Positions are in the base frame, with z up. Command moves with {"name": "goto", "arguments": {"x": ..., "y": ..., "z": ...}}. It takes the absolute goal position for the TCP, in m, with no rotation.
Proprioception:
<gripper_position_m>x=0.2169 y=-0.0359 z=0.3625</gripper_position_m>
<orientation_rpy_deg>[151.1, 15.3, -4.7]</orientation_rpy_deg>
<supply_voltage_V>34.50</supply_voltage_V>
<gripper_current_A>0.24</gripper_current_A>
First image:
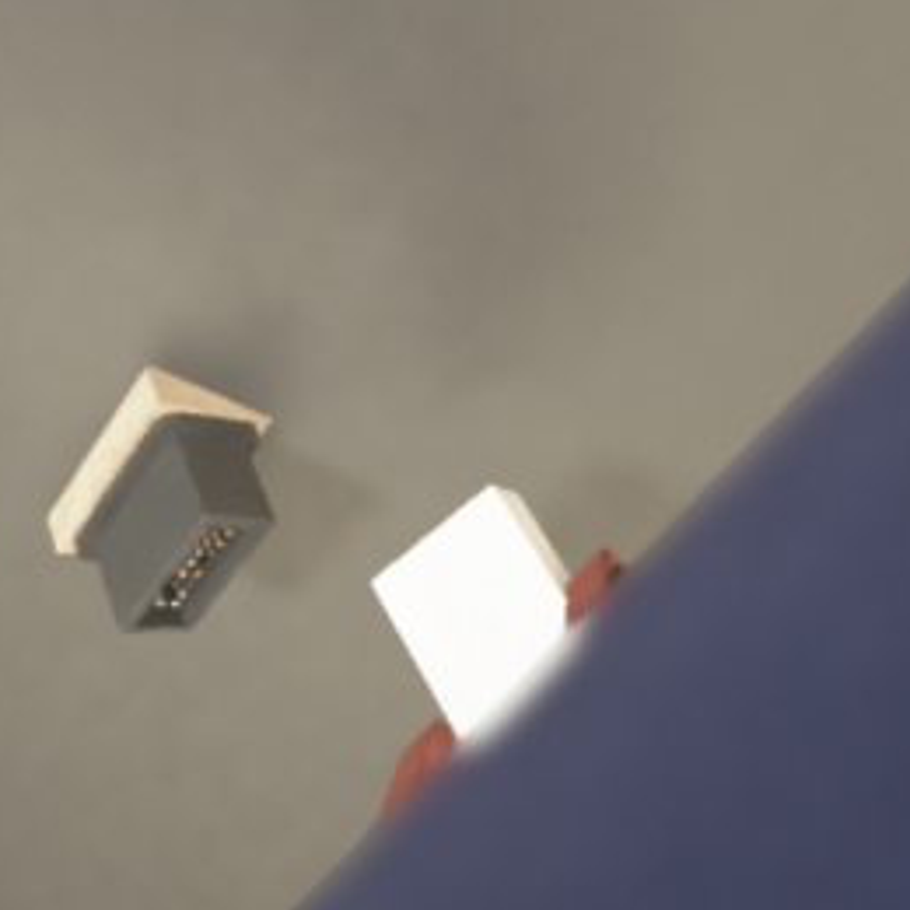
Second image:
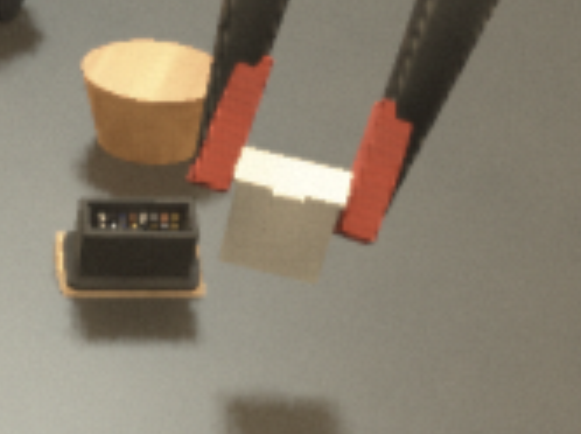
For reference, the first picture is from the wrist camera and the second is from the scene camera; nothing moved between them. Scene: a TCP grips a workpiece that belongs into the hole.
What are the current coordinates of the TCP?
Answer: x=0.2169 y=-0.0359 z=0.3625
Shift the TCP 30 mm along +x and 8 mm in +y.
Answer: {"name": "goto", "arguments": {"x": 0.2469, "y": -0.0279, "z": 0.3625}}
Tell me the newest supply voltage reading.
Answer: 34.50 V
